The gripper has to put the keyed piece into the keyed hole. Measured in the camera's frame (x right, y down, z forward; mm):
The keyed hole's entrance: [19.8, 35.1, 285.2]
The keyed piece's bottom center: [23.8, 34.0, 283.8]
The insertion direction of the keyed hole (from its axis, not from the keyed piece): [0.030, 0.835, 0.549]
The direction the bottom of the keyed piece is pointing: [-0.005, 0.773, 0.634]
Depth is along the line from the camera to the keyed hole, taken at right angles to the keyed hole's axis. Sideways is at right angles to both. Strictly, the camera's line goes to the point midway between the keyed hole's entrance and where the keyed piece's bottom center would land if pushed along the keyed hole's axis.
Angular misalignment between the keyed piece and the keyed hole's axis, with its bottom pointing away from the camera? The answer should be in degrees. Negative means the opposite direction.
6

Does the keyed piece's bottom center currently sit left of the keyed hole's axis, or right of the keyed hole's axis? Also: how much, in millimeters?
right, 4 mm

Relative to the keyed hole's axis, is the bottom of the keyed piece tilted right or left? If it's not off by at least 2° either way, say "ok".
left
